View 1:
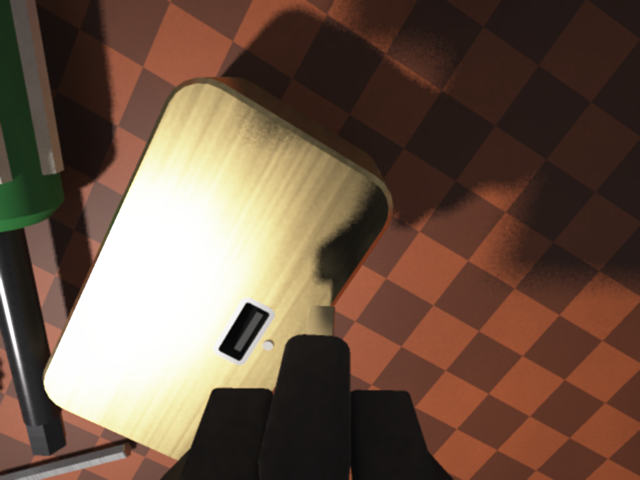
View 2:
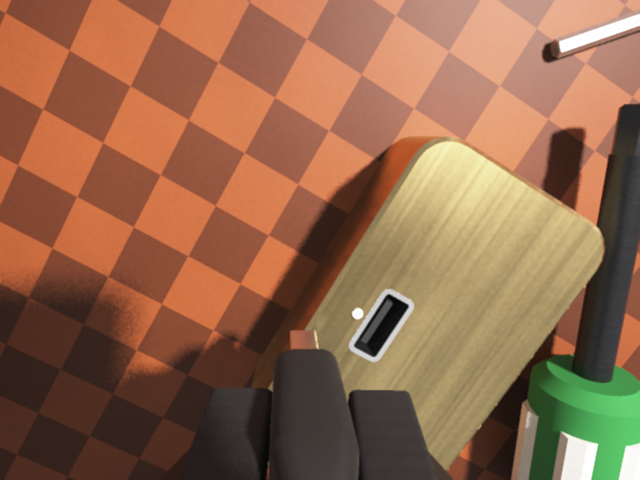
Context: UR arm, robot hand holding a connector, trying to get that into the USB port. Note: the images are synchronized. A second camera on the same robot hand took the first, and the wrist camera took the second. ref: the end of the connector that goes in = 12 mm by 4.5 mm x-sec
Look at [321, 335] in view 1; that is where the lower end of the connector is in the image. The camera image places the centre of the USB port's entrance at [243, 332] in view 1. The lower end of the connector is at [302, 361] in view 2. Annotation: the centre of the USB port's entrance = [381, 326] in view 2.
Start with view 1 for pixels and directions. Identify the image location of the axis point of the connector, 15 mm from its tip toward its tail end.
[315, 393]
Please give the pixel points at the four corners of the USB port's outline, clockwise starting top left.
[246, 300], [270, 313], [240, 361], [217, 350]
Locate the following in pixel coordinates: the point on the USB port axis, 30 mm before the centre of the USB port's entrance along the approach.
[199, 455]
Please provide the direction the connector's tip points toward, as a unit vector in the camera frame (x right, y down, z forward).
[0.06, -0.37, 0.93]
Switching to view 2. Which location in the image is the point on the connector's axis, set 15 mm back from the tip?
[306, 409]
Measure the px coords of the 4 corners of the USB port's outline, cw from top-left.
[387, 292], [410, 305], [374, 358], [352, 346]
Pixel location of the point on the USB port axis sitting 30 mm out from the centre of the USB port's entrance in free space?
[422, 423]
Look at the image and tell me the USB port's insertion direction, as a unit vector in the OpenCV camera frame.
[-0.04, -0.23, 0.97]
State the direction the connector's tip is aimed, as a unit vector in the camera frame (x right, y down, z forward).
[-0.08, -0.21, 0.98]
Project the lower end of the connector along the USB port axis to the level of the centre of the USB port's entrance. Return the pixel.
[302, 345]
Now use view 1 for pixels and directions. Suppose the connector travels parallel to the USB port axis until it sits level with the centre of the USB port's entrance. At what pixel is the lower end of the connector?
[322, 316]
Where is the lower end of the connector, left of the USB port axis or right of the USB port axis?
Right
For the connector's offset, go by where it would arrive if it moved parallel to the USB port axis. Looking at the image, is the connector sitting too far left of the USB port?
No
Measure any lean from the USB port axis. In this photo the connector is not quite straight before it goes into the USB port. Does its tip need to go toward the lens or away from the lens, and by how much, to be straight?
Away from the lens, 1.9°
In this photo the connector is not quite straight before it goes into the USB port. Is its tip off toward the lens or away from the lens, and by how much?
Toward the lens, 1.9°
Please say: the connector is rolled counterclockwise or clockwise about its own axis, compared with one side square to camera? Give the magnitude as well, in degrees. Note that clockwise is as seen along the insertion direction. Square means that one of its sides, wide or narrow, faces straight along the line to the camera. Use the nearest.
3.9° counterclockwise
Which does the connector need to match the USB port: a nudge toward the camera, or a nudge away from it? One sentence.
It needs a nudge away from the camera.
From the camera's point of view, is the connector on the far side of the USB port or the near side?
The near side
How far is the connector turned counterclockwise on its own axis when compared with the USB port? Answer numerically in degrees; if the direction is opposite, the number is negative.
29.4
